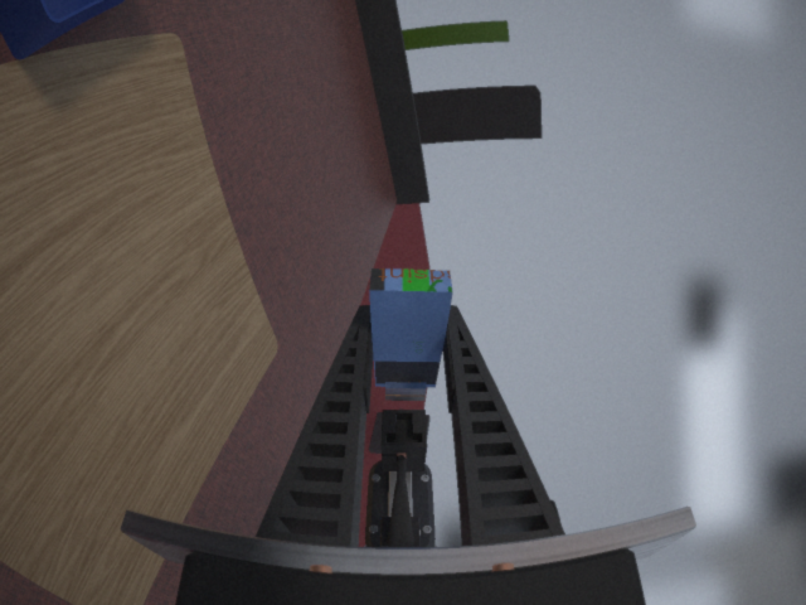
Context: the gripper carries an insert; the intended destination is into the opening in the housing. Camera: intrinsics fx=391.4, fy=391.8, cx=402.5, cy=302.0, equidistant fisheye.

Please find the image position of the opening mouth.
(404, 427)
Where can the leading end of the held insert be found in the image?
(405, 385)
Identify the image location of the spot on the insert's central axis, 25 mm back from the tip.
(407, 342)
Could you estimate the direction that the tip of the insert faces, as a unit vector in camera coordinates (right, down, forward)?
[-0.03, 0.73, 0.68]
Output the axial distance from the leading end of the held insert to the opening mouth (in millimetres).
25.6
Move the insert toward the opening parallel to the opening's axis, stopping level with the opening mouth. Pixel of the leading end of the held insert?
(404, 422)
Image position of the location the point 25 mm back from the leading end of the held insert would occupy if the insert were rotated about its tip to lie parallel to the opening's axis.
(406, 338)
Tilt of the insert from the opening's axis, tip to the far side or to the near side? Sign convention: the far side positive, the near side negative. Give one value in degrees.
4
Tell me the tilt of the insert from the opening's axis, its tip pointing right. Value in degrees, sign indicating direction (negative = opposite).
-1
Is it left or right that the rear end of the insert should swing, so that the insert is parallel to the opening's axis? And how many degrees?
1° left
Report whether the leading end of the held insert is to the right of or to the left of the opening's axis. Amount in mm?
0.1 mm left
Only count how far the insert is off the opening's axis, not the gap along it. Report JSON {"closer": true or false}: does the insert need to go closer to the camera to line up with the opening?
{"closer": true}
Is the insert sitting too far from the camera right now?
Yes
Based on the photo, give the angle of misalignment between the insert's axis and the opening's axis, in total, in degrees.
4
